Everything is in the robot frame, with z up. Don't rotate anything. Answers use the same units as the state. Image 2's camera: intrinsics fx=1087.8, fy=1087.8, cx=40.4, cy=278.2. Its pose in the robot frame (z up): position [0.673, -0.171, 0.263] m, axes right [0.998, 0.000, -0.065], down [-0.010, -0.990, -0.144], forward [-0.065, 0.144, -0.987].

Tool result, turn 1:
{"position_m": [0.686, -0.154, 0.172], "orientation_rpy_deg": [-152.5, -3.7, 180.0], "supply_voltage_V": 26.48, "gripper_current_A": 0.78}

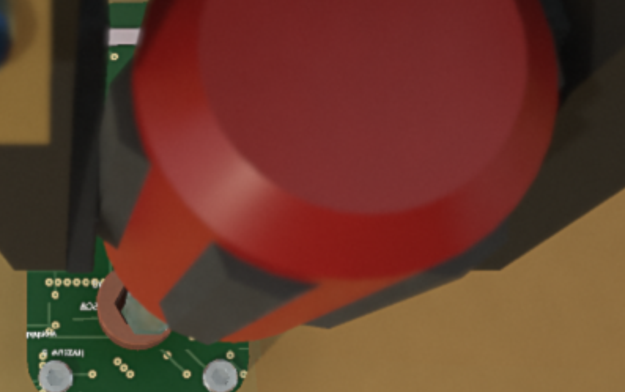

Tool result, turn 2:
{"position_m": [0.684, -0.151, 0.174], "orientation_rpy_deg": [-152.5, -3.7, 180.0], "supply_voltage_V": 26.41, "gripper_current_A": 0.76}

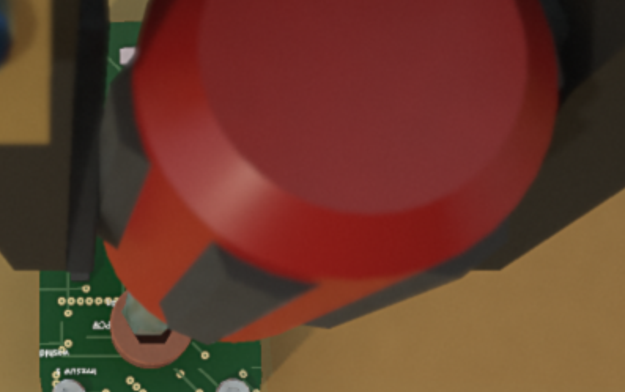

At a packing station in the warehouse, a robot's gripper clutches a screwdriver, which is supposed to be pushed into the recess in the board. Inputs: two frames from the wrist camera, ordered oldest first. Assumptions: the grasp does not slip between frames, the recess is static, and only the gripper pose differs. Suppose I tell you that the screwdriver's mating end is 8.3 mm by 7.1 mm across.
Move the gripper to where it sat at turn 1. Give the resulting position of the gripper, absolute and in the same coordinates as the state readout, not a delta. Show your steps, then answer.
Now at [0.684, -0.151, 0.174]
Move by [0.002, -0.003, -0.002]
x: 0.684 + 0.002 = 0.686
y: -0.151 - 0.003 = -0.154
z: 0.174 - 0.002 = 0.172
Answer: [0.686, -0.154, 0.172]
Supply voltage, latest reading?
26.41 V
